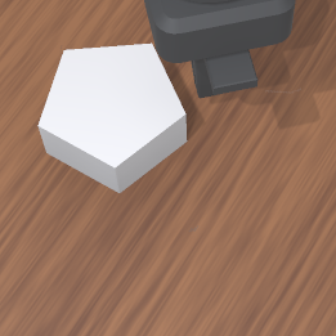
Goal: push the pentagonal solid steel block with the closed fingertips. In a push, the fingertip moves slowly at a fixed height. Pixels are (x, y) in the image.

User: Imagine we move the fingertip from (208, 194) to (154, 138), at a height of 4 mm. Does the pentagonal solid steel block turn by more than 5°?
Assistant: Yes.
